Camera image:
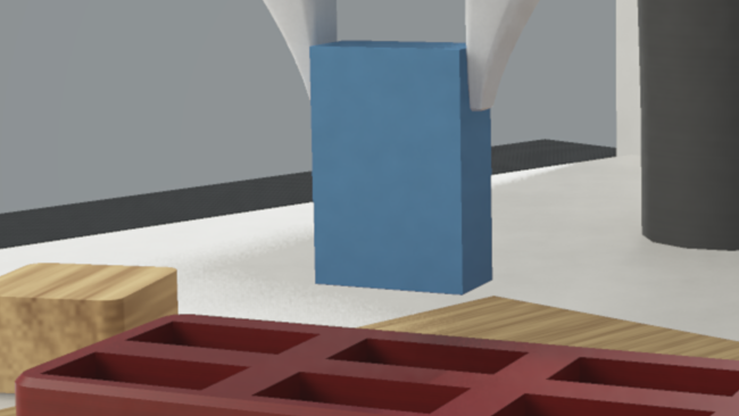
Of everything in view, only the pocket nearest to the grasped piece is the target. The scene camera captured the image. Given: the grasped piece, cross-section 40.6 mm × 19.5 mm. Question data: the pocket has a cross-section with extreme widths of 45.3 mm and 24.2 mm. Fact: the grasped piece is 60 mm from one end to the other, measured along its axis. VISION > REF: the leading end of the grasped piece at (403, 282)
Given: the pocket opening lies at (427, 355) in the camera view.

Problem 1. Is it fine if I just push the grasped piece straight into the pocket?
No. Shift the grasped piece 5.6 mm right and 10.9 mm to the near side. Then push it straight in.
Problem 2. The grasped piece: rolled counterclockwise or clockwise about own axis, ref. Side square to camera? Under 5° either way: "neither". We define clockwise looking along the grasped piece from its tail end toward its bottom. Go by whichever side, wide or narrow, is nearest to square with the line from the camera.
Clockwise
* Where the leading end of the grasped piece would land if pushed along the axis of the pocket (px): (405, 345)
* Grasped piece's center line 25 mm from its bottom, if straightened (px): (402, 184)
